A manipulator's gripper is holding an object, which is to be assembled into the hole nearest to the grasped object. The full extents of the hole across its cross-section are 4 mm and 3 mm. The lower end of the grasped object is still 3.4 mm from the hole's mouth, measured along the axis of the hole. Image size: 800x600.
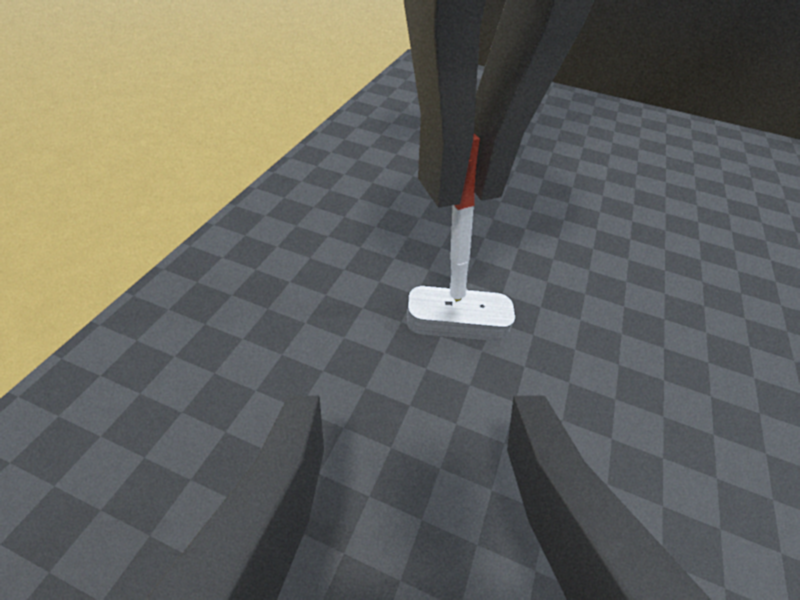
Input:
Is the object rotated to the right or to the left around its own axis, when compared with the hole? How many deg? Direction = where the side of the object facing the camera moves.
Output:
Hard to tell from this view: somewhere between 7° left and 39° right. I'd look again from closer, or from another side.

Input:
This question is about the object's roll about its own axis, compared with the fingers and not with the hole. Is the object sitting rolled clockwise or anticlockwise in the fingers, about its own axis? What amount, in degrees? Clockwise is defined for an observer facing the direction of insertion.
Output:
Hard to tell from this view: probably between 37° clockwise and 8° anticlockwise. A closer look or another angle would help.

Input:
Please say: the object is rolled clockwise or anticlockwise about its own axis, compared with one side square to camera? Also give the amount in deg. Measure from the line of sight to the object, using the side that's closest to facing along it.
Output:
Can't tell exactly from this view: probably between 3° clockwise and 42° anticlockwise. I'd look again from closer, or from another side.

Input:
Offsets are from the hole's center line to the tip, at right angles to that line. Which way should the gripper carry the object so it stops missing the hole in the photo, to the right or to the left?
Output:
It should carry it to the left.

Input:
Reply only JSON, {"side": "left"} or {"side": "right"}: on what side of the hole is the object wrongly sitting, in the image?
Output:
{"side": "right"}
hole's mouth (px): (448, 303)
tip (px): (457, 300)
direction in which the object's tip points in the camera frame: [0.05, 0.69, 0.72]
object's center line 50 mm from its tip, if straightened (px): (477, 218)
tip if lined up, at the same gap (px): (449, 298)
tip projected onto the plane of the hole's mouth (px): (456, 305)
